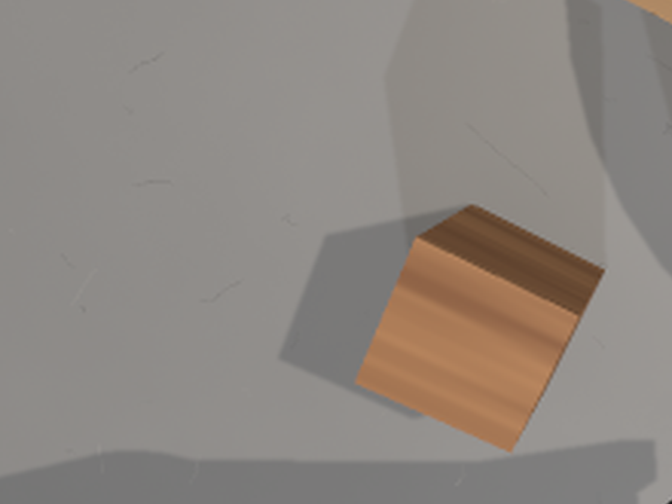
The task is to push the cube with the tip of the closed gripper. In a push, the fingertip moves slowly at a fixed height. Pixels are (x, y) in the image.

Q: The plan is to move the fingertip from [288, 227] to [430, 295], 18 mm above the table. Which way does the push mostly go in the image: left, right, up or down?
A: right

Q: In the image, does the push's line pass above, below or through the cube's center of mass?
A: Through it

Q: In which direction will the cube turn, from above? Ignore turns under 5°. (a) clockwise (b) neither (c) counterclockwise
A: b
